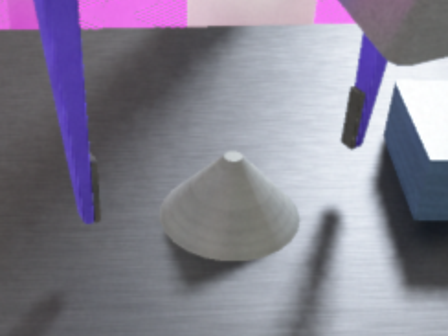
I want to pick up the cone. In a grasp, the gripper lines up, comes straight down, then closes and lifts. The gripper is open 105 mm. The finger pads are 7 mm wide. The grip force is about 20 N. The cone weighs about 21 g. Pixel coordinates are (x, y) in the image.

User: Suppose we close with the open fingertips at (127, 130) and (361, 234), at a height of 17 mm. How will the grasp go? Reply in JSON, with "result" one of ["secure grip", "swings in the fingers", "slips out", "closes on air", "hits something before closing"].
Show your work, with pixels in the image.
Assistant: Way in: clear.
The fingers overlap it by 10 mm from their tips.
They meet a corner or a slope.
That's too steep for friction to hold.
Answer: {"result": "slips out"}
